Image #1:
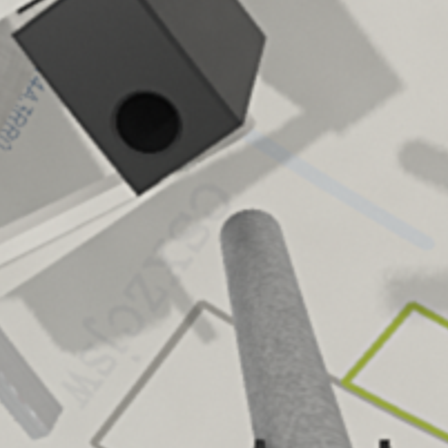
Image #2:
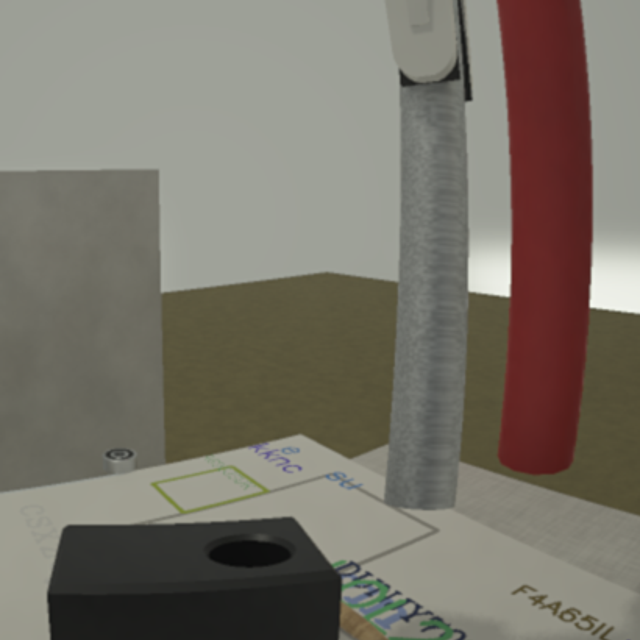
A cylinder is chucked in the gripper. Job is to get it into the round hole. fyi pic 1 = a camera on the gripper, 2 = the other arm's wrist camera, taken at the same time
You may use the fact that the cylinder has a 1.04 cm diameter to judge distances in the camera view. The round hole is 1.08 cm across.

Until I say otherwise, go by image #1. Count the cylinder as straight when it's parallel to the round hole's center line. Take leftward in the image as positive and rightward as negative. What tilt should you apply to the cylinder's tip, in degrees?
-9°
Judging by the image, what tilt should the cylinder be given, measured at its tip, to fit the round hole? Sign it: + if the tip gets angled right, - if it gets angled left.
9°
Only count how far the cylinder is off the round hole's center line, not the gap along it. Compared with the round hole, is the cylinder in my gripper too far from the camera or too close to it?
It's too far from the camera.
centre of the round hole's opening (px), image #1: (146, 124)
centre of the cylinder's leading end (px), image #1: (250, 236)
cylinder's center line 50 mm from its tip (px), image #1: (292, 404)
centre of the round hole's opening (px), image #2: (249, 549)
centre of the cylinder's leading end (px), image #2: (419, 503)
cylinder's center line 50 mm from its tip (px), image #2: (434, 167)
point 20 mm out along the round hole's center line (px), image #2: (250, 404)
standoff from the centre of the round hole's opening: 3 mm
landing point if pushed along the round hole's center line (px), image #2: (418, 523)
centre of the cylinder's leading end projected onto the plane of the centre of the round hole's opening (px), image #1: (252, 229)
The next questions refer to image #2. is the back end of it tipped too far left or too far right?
right
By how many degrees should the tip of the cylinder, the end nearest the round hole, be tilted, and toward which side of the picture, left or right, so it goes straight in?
4° to the right
